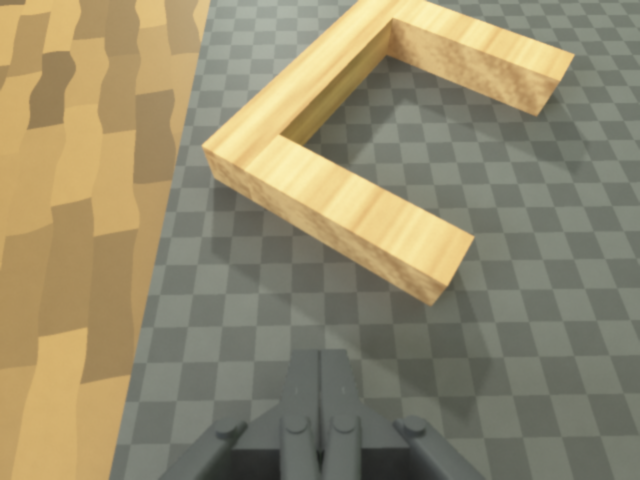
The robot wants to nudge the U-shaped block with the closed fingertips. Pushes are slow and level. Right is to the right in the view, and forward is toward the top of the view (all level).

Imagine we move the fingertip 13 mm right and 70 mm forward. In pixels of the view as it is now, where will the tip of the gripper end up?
(352, 194)

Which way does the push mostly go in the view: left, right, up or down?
up

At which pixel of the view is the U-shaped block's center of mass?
(373, 103)

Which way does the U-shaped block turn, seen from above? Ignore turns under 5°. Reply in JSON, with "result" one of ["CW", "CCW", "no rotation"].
{"result": "no rotation"}
